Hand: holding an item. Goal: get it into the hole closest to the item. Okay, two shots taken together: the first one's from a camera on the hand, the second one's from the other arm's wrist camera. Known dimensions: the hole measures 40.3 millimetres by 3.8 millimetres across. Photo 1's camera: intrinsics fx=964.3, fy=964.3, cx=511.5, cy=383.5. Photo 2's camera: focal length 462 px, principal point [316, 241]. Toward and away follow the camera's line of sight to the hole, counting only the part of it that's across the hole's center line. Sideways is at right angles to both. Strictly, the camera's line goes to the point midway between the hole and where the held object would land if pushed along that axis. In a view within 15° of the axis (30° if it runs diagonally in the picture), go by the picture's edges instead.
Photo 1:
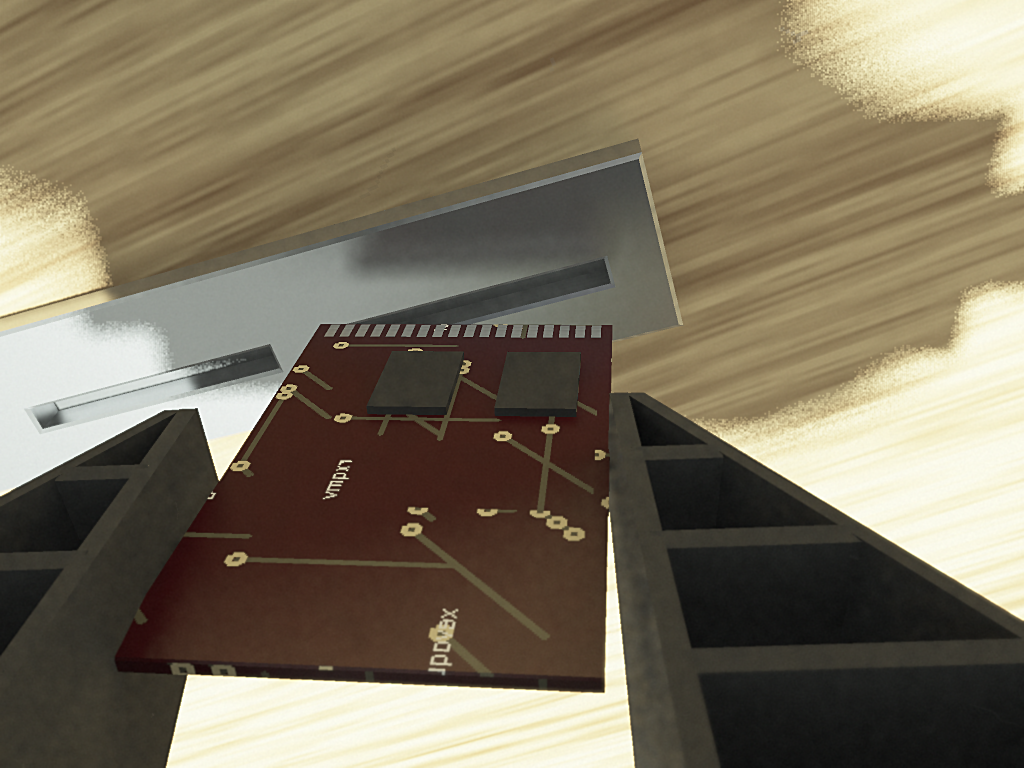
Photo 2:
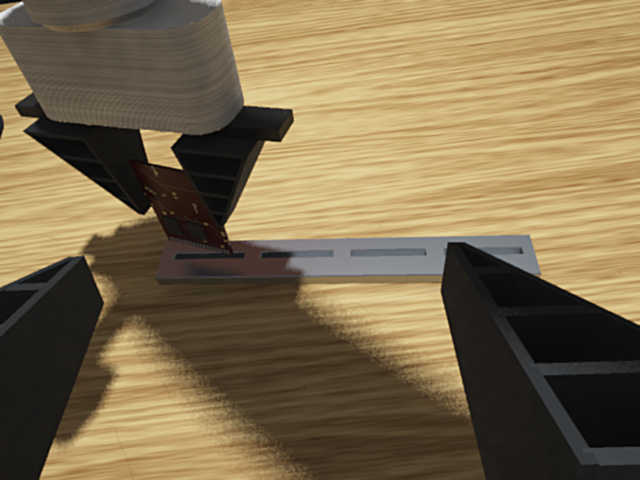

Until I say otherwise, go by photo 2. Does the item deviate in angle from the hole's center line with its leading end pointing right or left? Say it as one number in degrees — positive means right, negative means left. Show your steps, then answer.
Leading end at [201, 246]
50 mm back along its center line: [173, 184]
If it were straight, that would be at [169, 182]
The difference has a component of 3.1 px right
At about 2.24 px/mm, that's 3.1 / 2.24 = 1.4 mm
Its tail end leans asin(1.4 / 50) = 2° that way, so its leading end points left
Final answer: -2
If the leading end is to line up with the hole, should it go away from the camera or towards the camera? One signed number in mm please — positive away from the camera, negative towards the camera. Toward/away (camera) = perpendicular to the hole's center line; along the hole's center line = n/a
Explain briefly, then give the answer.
Photo 2: leading end at [201, 246], hole at [209, 255]
Photo 1: leading end at [464, 329], hole at [468, 308]
Let g be the gap along the axis, d the offset away from photo 2's camera, and s the offset to the right in photo 2
s ≈ -1.9 mm
In photo 2 it looks 6.2 mm out along the axis: 0.64 g + 0.77 d = 6.2
In photo 1 it looks 0.1 mm across the axis (right is positive): 0.86 d - 0.51 s = 0.1
Solving: g = 10.9 mm, d = -1.0 mm
Final answer: 1.0
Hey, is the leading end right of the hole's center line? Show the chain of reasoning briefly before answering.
Leading end at [201, 246], hole at [209, 255]
Gap along the axis ≈ 10.9 mm
Pushed straight in, it lands at [206, 258]
Its miss has a component of 3.5 px left
Scale that way ≈ 1.81 px/mm
Offset = 3.5 / 1.81 = 1.9 mm
Final answer: no
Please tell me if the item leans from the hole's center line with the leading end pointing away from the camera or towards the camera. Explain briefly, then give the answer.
If it were straight, the item would be seen about 41° from end-on
It's seen about 38° from end-on
Its tail end leans 41 - 38 = 3° towards the camera, so its leading end points away from the camera
Final answer: away
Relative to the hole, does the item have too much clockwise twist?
Yes.
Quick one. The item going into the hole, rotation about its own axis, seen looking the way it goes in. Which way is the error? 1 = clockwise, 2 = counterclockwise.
1
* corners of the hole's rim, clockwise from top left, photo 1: [331, 331], [604, 260], [611, 284], [340, 354]
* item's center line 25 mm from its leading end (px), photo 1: [431, 428]
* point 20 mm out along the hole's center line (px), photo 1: [454, 377]
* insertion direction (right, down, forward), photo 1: [0.05, -0.49, 0.87]
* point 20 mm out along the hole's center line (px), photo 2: [198, 233]
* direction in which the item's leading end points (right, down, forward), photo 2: [0.04, 0.58, 0.81]
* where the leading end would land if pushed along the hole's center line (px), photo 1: [471, 294]
